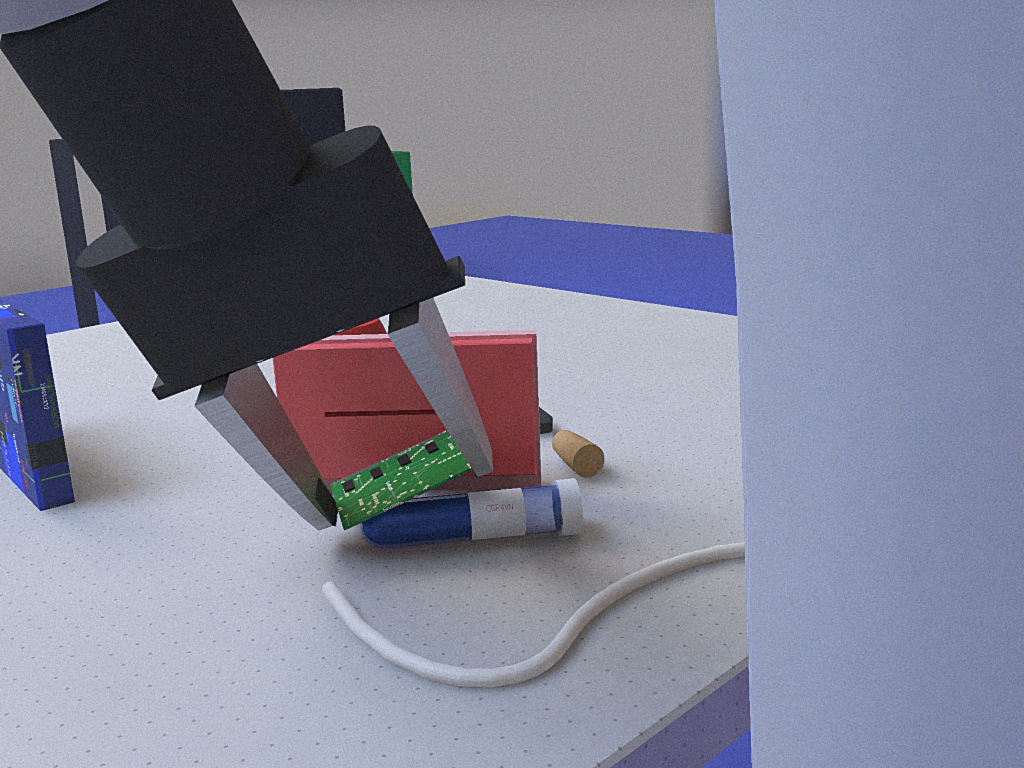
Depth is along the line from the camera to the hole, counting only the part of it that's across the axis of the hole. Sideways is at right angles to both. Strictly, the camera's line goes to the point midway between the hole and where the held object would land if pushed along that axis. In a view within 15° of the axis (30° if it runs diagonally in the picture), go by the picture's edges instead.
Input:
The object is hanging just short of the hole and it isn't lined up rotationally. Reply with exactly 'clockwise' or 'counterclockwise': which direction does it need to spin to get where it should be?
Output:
clockwise
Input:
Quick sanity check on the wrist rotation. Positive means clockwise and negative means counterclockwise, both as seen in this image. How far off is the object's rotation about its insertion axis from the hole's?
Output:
-19.1°
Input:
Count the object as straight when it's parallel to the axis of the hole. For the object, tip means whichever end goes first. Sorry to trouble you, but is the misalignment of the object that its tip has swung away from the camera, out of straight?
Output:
Yes
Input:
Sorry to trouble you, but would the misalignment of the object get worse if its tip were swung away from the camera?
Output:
Yes
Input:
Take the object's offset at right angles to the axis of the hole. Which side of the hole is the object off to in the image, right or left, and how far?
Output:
Right, 10 mm
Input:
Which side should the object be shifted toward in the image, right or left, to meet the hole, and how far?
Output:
Left, 10 mm
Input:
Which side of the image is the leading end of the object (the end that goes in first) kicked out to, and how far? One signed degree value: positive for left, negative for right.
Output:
13.6°
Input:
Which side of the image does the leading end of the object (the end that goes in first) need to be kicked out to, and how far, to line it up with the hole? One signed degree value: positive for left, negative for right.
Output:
-13.6°
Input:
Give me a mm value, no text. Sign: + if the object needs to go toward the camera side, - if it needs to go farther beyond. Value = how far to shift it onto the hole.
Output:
17
